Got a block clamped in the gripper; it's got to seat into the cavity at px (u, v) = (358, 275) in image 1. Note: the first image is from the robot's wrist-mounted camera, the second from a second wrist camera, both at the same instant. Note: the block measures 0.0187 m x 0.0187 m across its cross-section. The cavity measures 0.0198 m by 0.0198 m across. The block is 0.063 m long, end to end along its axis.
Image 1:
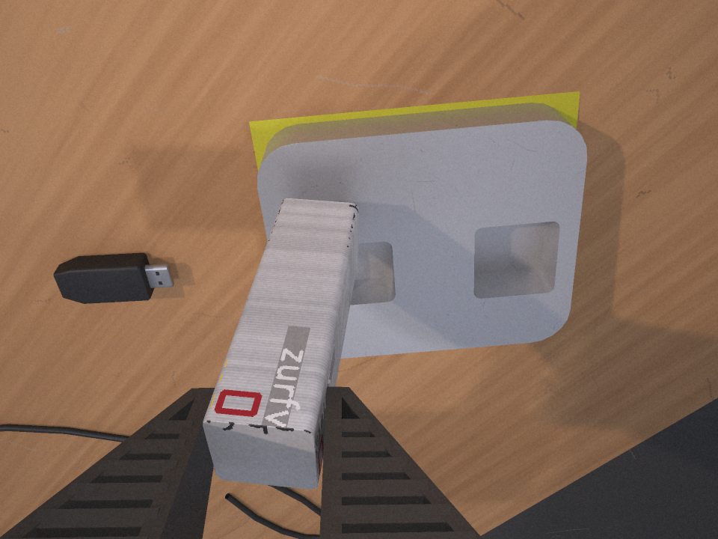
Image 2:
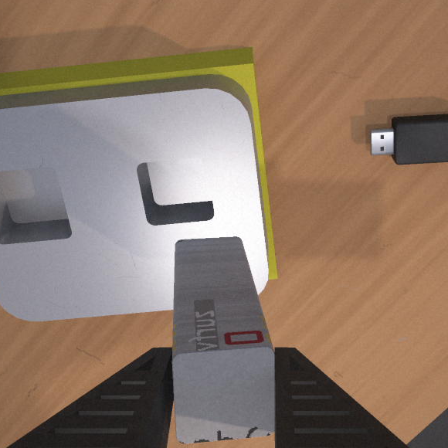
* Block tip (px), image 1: (321, 231)
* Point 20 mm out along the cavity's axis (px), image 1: (360, 316)
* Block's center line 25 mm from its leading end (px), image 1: (302, 301)
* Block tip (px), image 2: (209, 269)
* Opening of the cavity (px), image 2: (176, 192)
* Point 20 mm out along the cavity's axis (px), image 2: (165, 225)
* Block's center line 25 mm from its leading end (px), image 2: (214, 307)
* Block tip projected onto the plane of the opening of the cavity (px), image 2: (212, 250)
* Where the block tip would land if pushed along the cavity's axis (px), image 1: (322, 212)

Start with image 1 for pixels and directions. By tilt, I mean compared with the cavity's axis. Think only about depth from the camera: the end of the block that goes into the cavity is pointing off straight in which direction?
Toward the camera

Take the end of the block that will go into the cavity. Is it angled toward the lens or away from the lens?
Toward the lens

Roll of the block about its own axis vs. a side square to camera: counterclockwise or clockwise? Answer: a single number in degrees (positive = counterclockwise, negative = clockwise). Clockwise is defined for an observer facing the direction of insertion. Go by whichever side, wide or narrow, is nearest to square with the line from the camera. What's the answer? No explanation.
14

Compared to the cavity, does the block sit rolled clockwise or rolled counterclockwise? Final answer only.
Clockwise

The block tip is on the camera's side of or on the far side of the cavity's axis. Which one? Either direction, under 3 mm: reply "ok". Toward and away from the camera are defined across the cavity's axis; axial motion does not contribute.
Camera's side

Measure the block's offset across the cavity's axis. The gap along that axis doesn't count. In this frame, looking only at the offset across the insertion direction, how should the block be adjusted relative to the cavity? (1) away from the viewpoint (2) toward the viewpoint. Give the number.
1

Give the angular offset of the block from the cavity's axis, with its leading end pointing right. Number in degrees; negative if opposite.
7

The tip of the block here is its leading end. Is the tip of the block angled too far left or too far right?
Too far right
